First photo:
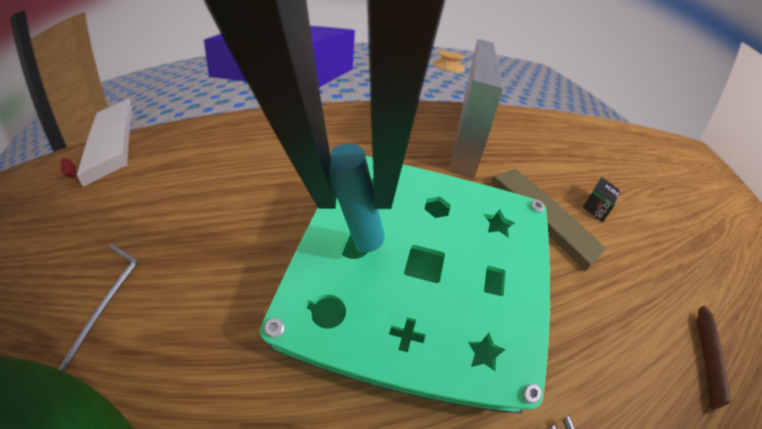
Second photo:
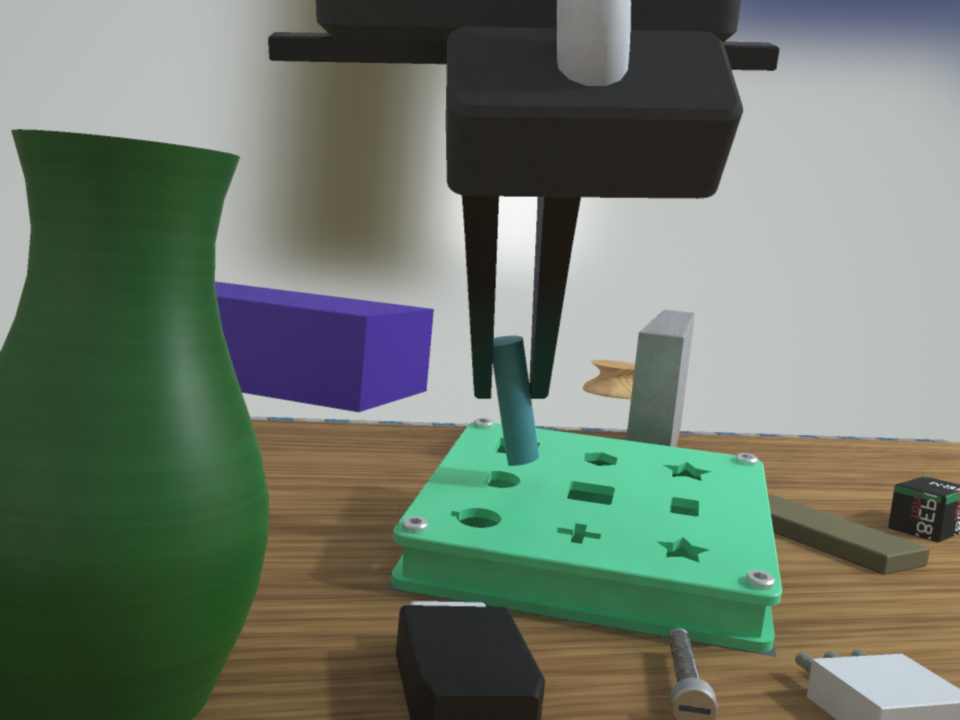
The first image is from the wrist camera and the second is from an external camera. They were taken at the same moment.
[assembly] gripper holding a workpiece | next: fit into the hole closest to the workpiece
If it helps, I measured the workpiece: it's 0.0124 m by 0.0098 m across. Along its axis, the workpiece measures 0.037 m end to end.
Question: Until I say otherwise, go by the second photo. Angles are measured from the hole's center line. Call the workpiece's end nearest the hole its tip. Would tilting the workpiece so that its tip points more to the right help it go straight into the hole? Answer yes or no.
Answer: no

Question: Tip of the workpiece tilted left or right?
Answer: Right

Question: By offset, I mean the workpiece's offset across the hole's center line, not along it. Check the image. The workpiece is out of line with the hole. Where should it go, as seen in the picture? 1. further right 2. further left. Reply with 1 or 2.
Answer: 2

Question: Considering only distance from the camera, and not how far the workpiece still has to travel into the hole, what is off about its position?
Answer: It is too close to the camera

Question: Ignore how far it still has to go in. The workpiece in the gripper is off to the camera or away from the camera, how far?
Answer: To the camera, 1.4 mm.

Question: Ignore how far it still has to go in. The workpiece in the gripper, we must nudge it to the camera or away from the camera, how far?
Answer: Away from the camera, 1.4 mm.

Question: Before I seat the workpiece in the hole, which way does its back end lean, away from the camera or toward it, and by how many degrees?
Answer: Away from the camera, by 3 degrees.

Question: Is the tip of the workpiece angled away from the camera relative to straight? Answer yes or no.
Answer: no

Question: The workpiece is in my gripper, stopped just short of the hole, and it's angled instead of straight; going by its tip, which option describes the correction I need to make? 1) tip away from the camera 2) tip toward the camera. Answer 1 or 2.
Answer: 1

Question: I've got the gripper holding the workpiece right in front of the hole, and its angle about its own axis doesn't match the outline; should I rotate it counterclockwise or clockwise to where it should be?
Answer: Rotate it 16° clockwise.

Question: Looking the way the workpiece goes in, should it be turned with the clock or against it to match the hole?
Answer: With it
